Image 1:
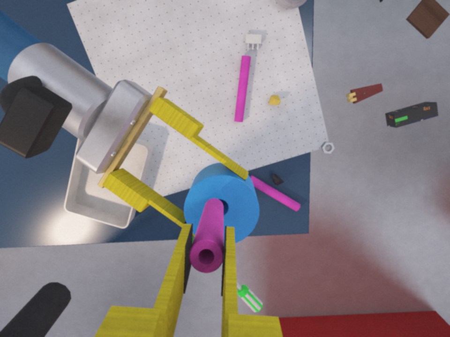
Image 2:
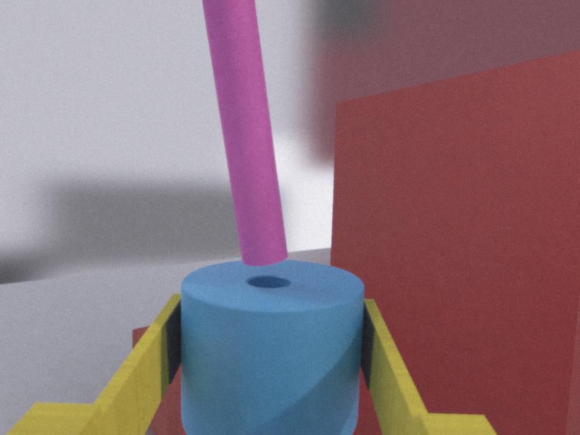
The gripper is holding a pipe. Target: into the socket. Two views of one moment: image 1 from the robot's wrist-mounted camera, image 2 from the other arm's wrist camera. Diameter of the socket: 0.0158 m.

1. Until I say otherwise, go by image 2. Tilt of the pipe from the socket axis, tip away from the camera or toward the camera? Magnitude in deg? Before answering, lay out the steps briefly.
If it were straight, the pipe would be seen about 77° from end-on
It's seen about 73° from end-on
Its tail end leans 77 - 73 = 4° toward the camera, so its tip points away from the camera
Answer: 4 degrees away
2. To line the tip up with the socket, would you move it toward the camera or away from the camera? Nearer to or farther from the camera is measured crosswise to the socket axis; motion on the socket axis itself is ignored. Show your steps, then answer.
Image 2: tip at (265, 258), socket at (269, 281)
Image 1: tip at (214, 207), socket at (219, 208)
Let g be the gap along the axis, d the offset away from image 2's camera, and s the offset to the right in image 2
s ≈ -1.6 mm
In image 2 it looks 7.5 mm out along the axis: 0.96 g + 0.27 d = 7.5
In image 1 it looks -4.2 mm across the axis (right is positive): 0.89 d - 0.45 s = -4.2
Solving: g = 9.4 mm, d = -5.5 mm
Answer: away
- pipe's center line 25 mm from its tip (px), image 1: (213, 214)
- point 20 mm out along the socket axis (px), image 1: (218, 217)
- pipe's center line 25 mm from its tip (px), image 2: (254, 185)
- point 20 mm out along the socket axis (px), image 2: (270, 225)
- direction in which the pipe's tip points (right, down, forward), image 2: [0.12, 0.97, 0.19]
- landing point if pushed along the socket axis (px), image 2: (264, 285)
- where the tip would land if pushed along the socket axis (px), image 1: (214, 203)
